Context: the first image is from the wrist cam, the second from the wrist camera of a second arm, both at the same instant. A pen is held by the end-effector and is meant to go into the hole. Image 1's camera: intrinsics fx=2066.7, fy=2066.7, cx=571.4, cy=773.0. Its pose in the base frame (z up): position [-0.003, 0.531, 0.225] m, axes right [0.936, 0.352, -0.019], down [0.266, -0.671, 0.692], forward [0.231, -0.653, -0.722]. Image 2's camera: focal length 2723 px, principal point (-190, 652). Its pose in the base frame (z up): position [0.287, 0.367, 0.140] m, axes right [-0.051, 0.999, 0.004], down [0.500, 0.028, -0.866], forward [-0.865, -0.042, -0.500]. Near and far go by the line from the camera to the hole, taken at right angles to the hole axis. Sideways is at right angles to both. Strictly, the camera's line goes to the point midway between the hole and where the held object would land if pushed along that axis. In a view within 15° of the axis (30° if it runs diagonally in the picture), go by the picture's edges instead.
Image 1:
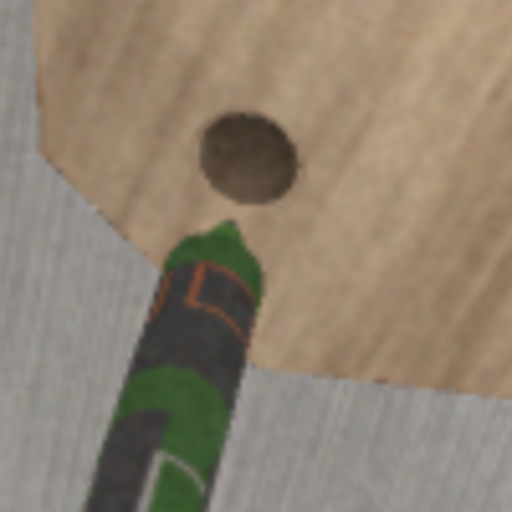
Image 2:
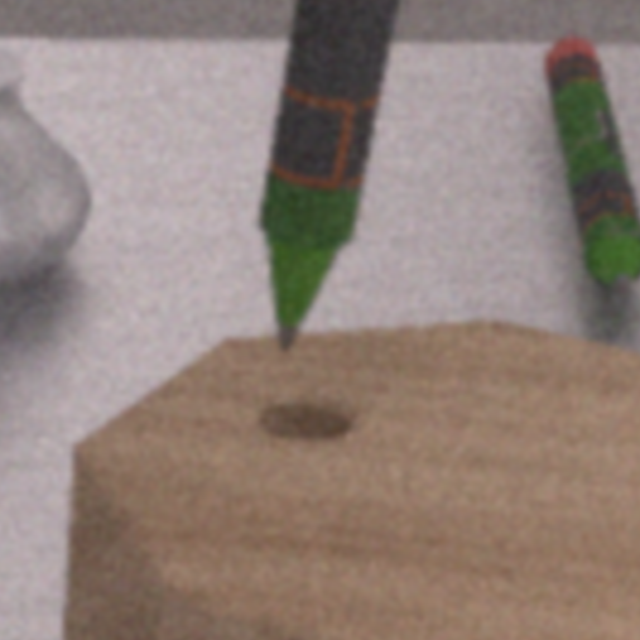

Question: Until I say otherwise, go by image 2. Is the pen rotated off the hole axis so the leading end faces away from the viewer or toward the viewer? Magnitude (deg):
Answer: toward, 1°
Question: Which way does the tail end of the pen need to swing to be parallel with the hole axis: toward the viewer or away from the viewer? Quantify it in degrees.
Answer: toward, 1°
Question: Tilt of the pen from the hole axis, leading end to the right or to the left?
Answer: left
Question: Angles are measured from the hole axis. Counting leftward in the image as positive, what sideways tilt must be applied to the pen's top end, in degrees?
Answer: 4°
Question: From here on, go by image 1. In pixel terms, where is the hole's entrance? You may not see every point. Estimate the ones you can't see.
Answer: (247, 165)
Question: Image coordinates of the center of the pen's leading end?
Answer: (231, 222)
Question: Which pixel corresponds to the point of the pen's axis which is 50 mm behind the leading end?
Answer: (163, 449)
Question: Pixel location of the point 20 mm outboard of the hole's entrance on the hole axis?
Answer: (222, 254)
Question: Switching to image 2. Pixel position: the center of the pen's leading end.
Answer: (283, 350)
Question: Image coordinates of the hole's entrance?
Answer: (302, 415)
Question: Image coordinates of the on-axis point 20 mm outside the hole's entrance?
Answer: (319, 253)
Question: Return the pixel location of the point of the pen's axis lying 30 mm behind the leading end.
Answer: (330, 95)
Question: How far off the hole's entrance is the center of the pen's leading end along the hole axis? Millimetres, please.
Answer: 8.1 mm
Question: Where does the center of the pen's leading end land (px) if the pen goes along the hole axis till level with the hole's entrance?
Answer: (277, 415)
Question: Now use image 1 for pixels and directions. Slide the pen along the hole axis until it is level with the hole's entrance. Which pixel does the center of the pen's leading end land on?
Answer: (240, 187)
